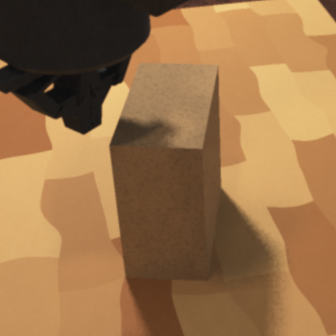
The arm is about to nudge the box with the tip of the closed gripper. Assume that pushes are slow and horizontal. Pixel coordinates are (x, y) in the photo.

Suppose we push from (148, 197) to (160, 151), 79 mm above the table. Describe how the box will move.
It slides along with almost no turn.
